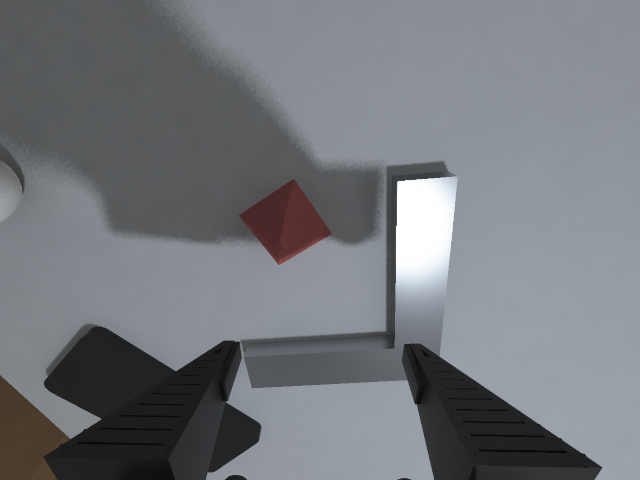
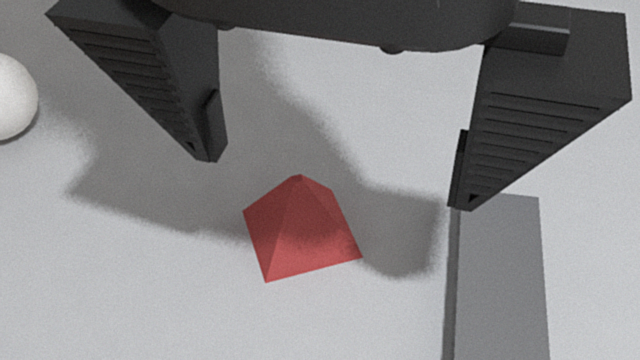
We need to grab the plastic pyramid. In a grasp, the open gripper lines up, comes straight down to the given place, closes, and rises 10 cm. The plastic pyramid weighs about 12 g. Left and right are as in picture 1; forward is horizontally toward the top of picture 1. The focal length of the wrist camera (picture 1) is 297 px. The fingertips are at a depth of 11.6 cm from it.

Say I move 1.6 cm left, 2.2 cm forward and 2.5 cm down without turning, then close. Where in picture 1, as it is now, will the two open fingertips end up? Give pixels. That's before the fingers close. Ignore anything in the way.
[215, 267] and [358, 269]

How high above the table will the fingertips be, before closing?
3.6 cm

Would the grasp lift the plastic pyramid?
No.

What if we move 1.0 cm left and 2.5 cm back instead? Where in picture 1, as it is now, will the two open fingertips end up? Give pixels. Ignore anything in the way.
[224, 393] and [372, 395]

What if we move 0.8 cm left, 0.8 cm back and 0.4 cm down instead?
[227, 356] and [378, 358]

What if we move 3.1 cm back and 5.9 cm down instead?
[271, 316] and [373, 317]
